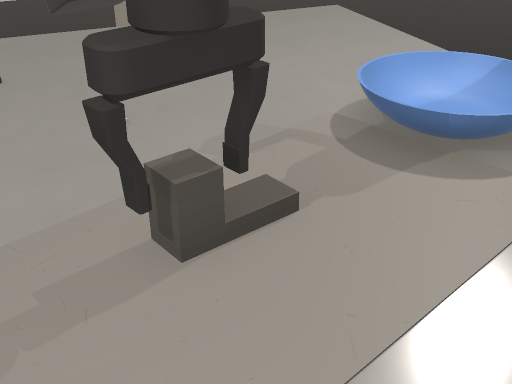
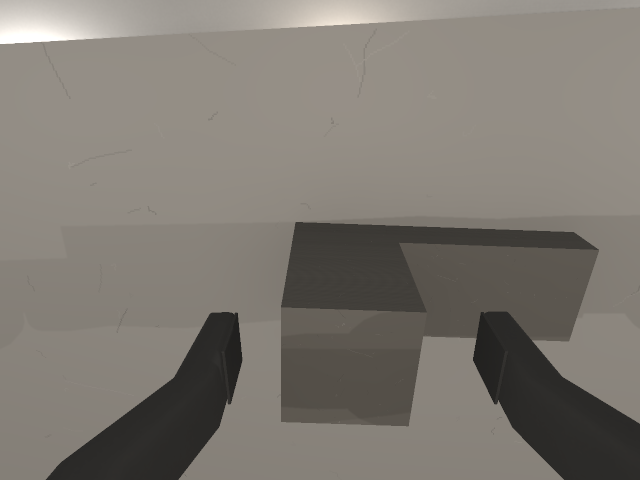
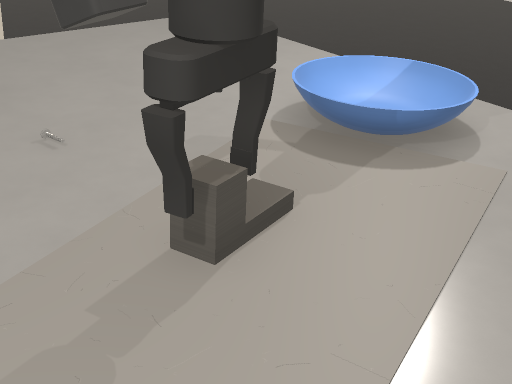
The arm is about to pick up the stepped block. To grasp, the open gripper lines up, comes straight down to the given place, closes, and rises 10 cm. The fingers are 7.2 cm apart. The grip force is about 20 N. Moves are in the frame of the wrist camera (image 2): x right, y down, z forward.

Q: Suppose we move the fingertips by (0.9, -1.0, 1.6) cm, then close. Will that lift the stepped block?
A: Yes.

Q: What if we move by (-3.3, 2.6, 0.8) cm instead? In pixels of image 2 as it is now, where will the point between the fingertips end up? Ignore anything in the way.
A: (252, 411)
